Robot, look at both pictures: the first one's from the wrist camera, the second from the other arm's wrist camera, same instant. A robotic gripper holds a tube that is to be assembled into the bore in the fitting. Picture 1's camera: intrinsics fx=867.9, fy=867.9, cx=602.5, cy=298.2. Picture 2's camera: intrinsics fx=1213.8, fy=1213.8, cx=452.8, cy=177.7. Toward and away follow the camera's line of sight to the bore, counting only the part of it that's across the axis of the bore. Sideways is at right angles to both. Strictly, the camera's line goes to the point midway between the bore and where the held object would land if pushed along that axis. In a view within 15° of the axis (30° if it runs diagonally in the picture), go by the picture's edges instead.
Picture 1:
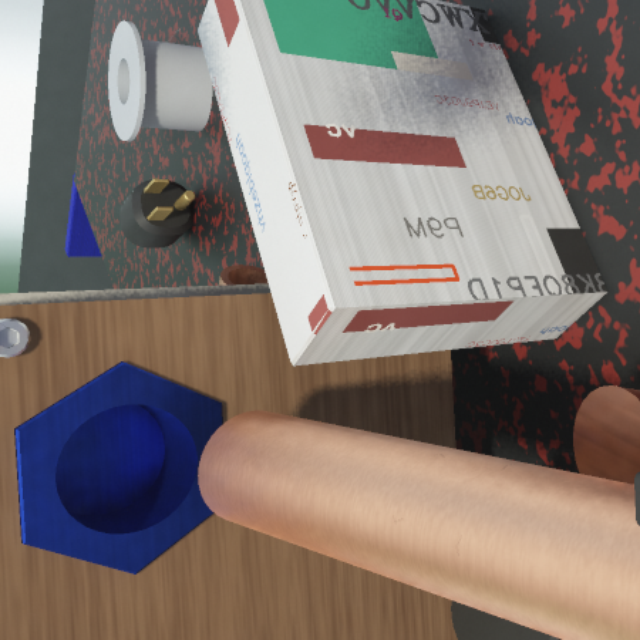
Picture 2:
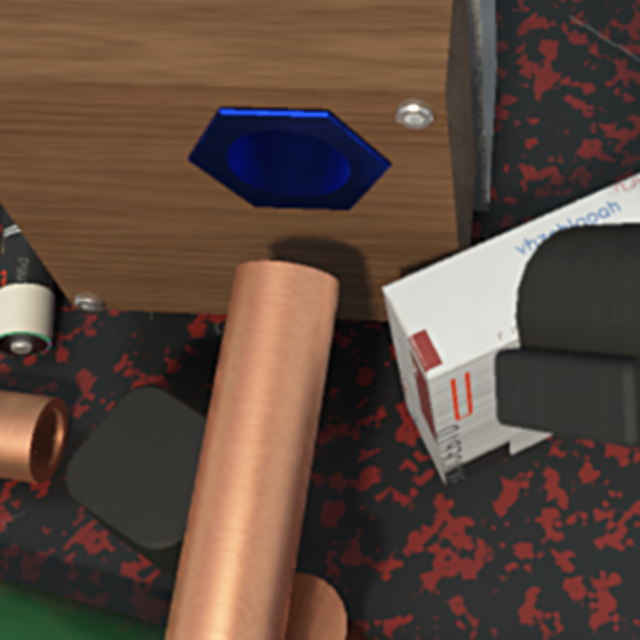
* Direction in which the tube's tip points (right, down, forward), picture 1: [-0.79, -0.03, 0.61]
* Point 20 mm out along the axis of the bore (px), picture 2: [273, 258]
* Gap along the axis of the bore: 15.6 mm
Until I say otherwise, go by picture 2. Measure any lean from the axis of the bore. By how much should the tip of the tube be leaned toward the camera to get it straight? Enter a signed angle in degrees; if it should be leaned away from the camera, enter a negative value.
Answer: -10°
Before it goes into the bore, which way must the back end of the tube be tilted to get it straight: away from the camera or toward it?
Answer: The back end must be tilted 10° toward the camera.
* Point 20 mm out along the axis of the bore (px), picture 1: [163, 483]
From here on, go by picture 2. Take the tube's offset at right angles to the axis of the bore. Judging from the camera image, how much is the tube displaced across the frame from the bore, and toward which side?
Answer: 3.3 mm toward the right
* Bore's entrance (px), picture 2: [288, 164]
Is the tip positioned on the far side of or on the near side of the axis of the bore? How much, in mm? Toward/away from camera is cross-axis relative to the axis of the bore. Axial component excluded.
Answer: 15.8 mm to the far side
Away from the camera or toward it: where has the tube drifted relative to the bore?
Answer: Away from it
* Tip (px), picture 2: [288, 278]
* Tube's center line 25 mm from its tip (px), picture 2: [265, 406]
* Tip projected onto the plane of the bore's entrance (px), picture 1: [222, 456]
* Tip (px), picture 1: [252, 466]
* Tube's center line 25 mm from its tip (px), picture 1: [336, 488]
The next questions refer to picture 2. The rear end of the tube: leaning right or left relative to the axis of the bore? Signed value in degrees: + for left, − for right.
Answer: 1
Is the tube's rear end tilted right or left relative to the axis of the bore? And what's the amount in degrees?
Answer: 1° left
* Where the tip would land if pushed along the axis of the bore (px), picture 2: [298, 208]
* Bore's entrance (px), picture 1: [130, 468]
